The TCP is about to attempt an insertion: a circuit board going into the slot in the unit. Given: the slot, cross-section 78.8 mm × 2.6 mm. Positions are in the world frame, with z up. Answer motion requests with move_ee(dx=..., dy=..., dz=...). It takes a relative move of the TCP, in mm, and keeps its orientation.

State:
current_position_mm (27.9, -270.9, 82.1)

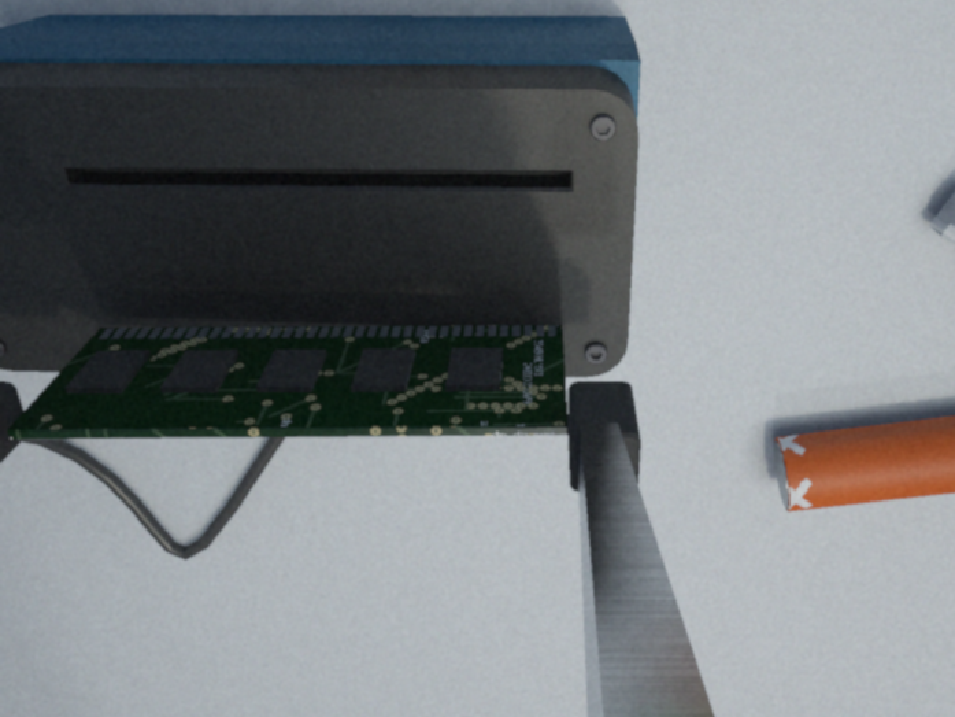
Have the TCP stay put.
move_ee(dx=0.0, dy=0.0, dz=0.0)
